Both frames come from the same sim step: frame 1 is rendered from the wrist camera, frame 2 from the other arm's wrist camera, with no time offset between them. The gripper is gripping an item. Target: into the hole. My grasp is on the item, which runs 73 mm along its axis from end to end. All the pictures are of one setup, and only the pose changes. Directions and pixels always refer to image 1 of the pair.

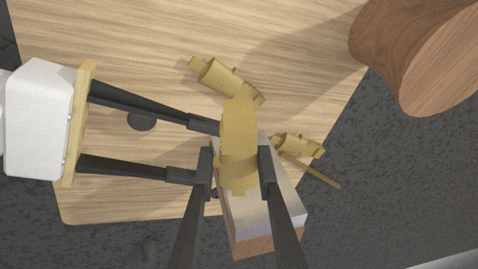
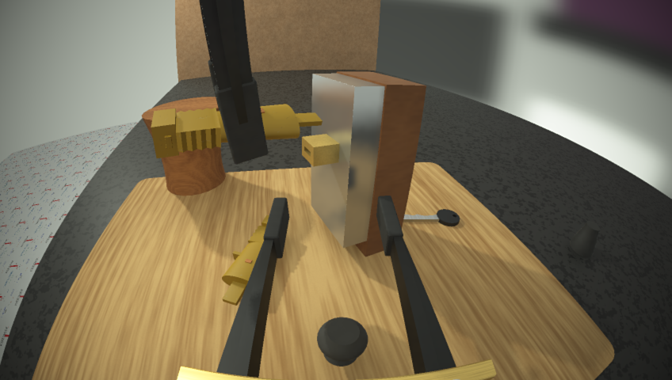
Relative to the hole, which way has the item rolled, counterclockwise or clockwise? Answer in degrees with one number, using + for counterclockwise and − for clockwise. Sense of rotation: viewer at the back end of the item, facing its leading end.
-13
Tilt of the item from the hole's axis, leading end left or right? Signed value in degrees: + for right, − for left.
1
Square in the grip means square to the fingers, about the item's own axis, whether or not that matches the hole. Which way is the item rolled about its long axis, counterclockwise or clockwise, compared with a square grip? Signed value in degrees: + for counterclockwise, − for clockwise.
0
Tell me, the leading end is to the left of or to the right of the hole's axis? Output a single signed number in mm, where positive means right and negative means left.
-7.1
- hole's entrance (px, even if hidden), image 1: [250, 167]
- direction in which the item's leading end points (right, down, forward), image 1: [0.00, 0.72, 0.70]

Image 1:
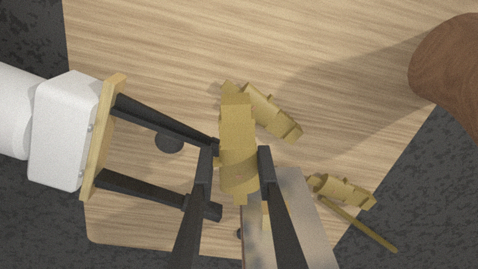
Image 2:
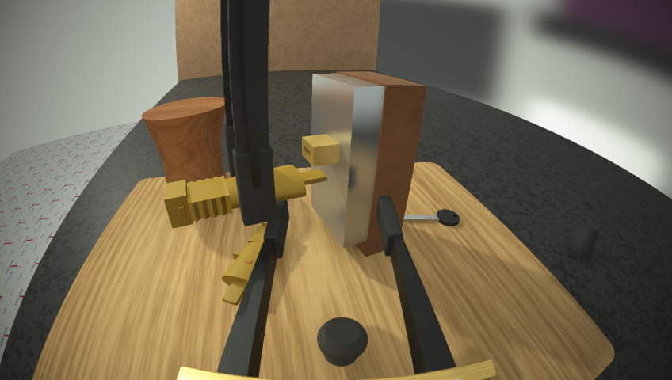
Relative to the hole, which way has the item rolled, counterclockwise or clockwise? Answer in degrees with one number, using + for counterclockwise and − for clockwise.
-1
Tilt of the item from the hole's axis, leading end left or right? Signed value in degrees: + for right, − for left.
2
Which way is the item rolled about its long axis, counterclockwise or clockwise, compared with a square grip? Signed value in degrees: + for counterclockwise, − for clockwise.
0
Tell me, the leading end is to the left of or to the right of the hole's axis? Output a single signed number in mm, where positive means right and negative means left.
-22.4
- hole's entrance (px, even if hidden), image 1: [275, 207]
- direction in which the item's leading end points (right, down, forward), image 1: [0.04, 0.85, 0.53]

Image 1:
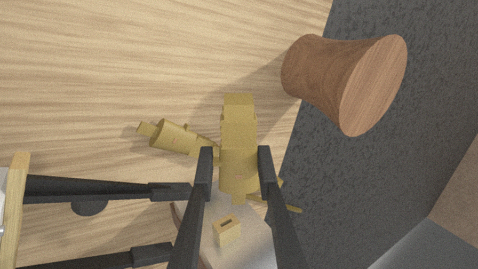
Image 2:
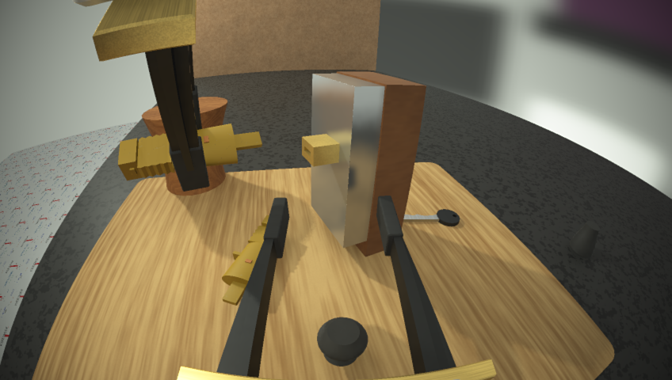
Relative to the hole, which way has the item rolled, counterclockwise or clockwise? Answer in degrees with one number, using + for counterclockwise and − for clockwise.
-32
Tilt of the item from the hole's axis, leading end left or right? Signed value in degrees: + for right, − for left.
0
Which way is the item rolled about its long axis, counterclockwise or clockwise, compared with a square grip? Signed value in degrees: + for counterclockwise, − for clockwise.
0
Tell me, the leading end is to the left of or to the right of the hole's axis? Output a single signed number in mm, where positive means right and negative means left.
8.7
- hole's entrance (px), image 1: [226, 222]
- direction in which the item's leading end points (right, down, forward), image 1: [0.00, 0.84, 0.54]

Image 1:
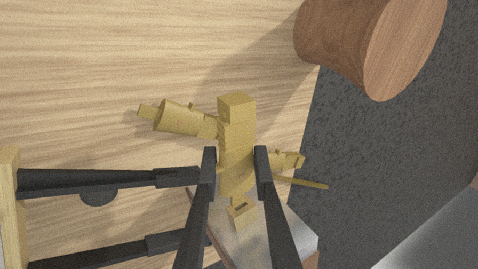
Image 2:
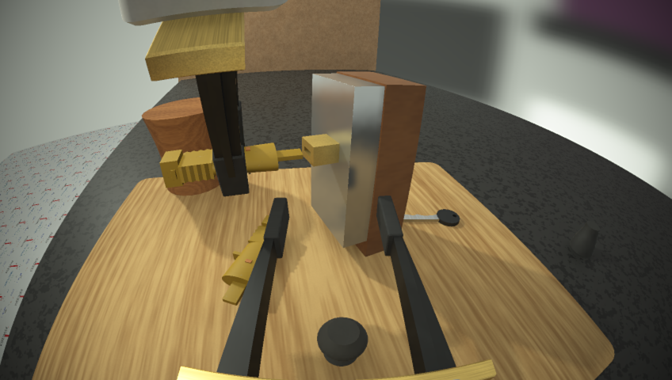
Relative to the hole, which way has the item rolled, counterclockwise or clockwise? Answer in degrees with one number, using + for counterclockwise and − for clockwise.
-1
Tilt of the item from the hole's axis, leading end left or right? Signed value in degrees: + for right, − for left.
-7
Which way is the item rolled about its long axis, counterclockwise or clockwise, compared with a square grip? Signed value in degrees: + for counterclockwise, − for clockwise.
28
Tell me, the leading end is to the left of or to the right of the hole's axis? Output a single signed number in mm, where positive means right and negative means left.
-1.9
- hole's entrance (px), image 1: [240, 206]
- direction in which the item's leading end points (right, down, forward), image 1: [0.01, 0.85, 0.52]

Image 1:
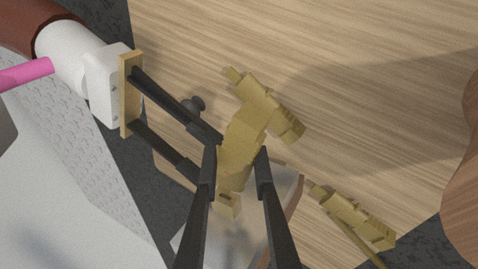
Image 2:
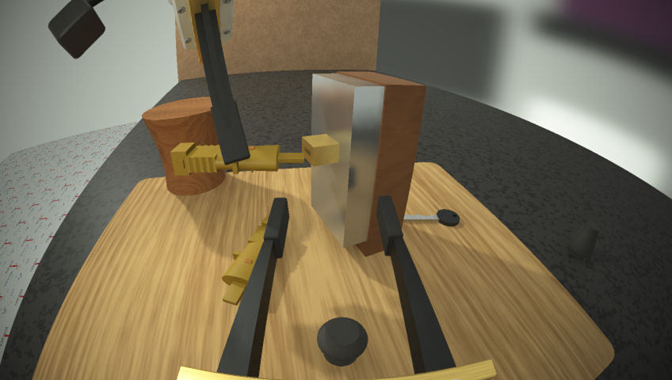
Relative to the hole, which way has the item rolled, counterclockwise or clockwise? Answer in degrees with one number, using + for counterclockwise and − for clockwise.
1
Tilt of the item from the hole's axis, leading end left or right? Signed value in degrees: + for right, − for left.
-15
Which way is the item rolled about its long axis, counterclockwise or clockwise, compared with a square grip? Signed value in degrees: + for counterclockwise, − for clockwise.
-32
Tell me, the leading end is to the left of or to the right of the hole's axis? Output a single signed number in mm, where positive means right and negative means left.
-0.3
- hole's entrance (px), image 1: [225, 196]
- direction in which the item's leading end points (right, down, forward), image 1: [-0.23, 0.63, 0.74]

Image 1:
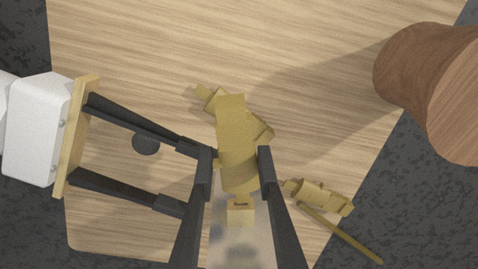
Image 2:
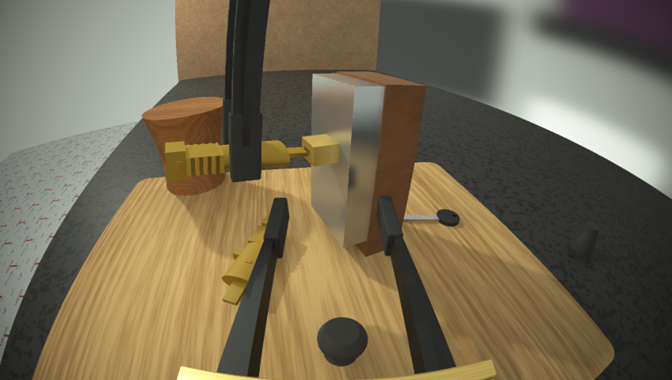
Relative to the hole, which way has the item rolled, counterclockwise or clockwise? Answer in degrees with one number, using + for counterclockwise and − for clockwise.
0
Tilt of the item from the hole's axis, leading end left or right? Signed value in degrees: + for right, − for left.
5
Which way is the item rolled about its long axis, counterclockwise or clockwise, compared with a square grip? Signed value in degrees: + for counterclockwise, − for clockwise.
0
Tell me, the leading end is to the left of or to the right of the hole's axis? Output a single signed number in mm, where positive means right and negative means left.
1.9
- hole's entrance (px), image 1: [240, 203]
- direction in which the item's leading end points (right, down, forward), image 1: [0.10, 0.82, 0.57]
